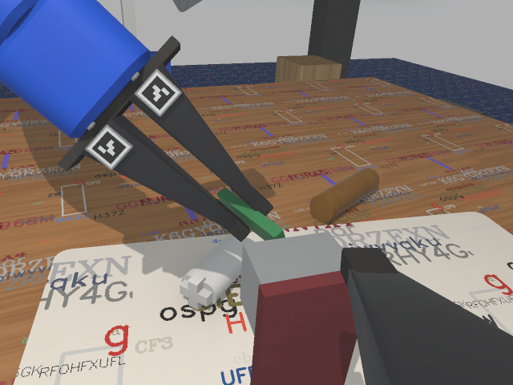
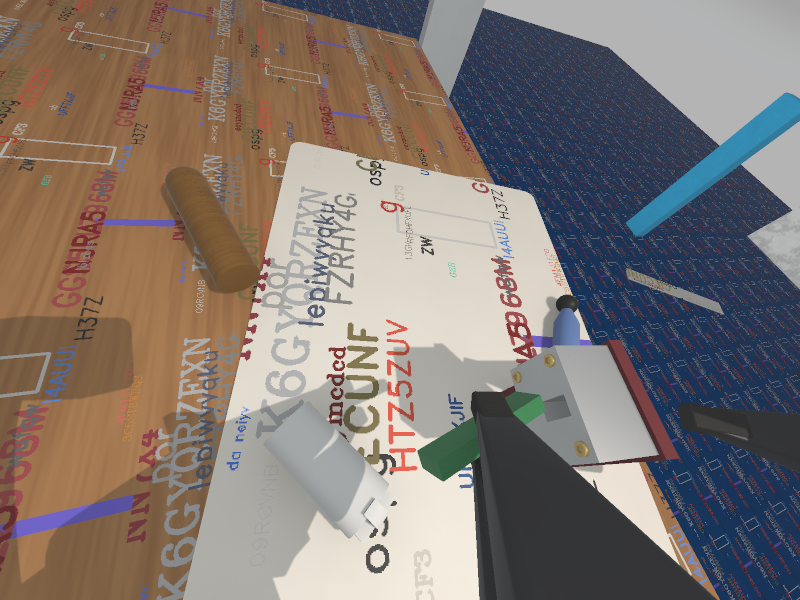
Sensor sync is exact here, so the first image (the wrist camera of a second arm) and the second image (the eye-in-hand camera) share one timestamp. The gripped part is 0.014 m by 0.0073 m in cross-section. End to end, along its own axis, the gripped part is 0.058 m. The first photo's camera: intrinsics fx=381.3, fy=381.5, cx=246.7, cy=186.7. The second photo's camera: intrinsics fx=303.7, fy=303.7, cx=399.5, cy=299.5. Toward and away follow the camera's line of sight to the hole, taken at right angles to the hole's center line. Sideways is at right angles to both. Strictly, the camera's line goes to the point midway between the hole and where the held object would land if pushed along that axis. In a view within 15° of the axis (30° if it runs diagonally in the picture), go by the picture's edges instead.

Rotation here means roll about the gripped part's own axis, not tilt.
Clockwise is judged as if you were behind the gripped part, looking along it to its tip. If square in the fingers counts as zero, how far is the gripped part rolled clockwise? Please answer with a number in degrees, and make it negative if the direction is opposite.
-22.4

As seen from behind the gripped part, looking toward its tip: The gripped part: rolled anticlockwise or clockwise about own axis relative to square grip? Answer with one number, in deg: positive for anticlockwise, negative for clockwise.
22.4

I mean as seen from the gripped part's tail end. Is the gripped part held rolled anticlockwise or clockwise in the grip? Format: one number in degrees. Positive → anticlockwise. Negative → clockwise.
22.4

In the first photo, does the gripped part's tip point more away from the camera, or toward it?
Toward

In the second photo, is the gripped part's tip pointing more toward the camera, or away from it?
Away
